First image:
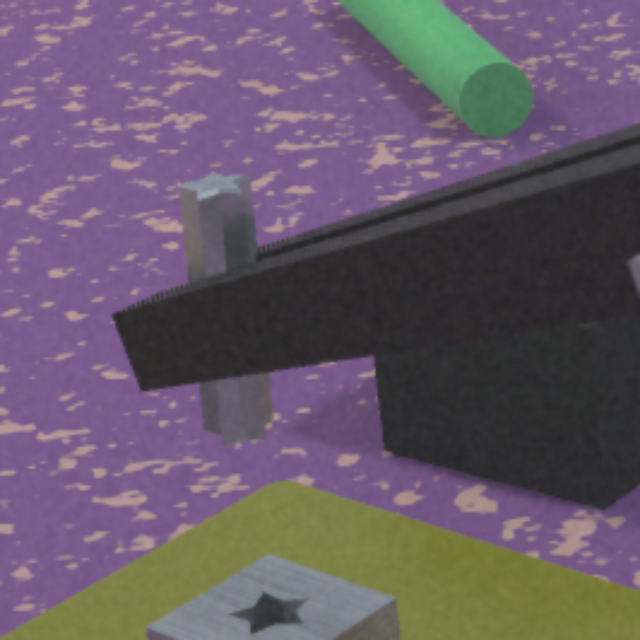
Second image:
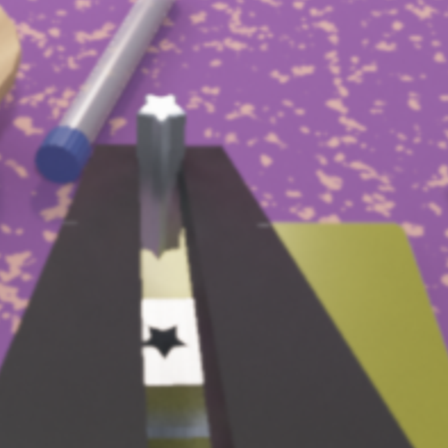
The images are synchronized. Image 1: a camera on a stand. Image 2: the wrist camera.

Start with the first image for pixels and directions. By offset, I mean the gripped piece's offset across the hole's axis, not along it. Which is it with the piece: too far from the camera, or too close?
Too close to the camera, 1.3 mm.
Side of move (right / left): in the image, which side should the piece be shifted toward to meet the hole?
Right
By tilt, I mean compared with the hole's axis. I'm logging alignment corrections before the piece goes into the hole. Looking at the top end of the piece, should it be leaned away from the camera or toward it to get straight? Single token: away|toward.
away
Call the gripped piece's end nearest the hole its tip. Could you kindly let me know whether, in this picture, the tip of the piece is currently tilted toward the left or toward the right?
The tip is tilted toward the left.
